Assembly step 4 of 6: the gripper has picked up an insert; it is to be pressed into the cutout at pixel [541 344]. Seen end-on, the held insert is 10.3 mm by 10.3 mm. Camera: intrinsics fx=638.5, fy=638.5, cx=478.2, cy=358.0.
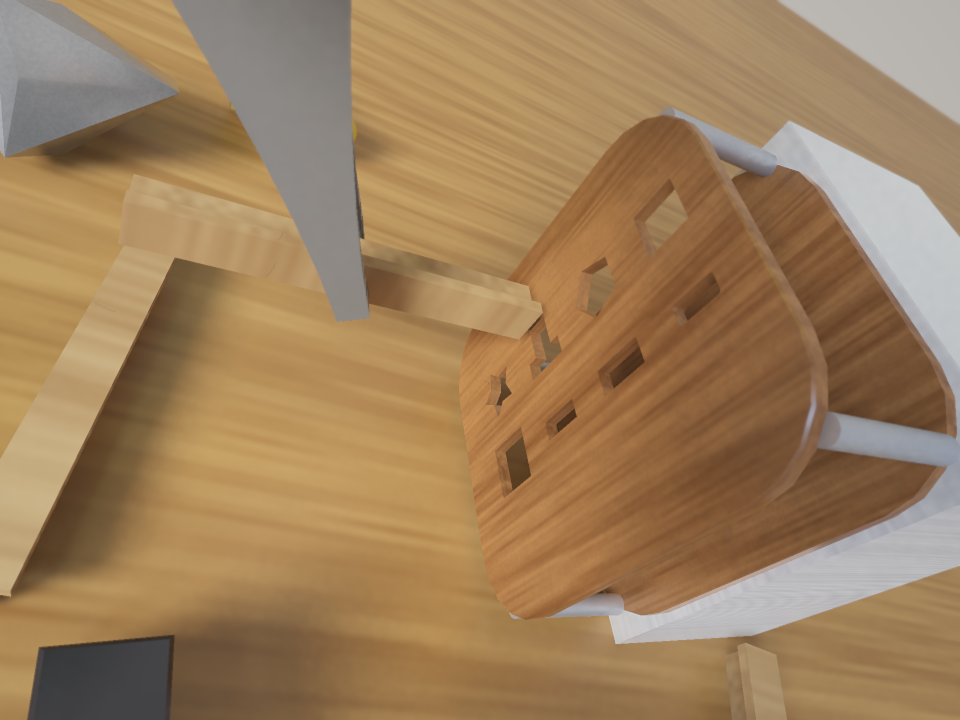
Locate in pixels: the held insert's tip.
(527, 309)
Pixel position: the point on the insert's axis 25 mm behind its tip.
(428, 282)
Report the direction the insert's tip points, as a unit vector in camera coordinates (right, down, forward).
[0.88, 0.19, 0.44]
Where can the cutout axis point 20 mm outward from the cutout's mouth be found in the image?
(462, 328)
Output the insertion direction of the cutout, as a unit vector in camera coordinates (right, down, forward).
[0.87, 0.16, 0.46]
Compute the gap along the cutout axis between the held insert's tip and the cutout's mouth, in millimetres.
1
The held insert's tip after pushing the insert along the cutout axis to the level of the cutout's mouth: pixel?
(532, 310)
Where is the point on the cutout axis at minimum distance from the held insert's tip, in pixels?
(536, 343)
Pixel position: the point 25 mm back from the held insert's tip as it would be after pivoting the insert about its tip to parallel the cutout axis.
(428, 286)
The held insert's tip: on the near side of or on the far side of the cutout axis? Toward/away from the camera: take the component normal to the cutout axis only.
far side
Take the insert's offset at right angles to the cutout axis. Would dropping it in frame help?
Yes
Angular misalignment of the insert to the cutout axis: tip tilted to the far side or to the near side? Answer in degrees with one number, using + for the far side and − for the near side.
-1
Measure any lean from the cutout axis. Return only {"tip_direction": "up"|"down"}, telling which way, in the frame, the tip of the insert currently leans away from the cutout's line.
{"tip_direction": "down"}
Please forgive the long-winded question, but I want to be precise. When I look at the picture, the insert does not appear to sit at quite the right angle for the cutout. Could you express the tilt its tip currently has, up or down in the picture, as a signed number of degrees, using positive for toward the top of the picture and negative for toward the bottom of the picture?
-2°
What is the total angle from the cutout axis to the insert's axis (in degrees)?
2
